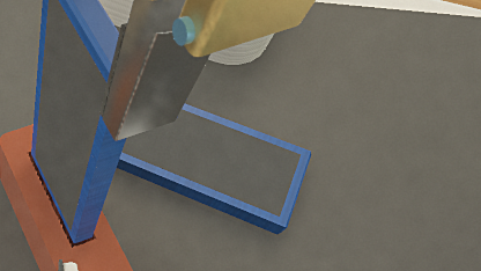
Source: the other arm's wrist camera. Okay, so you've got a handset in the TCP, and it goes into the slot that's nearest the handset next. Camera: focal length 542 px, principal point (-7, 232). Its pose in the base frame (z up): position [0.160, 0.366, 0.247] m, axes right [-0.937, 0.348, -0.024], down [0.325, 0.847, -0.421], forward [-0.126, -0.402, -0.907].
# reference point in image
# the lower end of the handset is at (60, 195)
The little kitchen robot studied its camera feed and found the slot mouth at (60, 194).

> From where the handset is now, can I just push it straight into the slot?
Yes. It's lined up and straight, so slide it straight in.
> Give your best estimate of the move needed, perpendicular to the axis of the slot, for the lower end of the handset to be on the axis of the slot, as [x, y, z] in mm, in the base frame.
[-0.4, -0.5, 0.0]
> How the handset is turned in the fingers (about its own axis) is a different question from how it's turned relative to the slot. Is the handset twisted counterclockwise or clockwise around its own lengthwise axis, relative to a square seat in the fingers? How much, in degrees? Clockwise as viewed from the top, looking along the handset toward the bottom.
0°
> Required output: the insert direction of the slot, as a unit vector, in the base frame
[0.00, 0.00, -1.00]
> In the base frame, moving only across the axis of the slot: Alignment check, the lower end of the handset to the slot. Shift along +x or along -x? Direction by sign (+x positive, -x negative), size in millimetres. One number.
-0.4
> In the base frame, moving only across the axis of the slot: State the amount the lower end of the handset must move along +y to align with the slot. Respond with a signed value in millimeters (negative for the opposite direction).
-0.5
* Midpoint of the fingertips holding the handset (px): (92, 41)
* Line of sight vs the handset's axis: 29°
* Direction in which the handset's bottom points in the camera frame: [0.02, 0.42, 0.91]
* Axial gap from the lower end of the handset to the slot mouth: 0.2 mm
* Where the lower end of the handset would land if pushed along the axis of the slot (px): (60, 195)
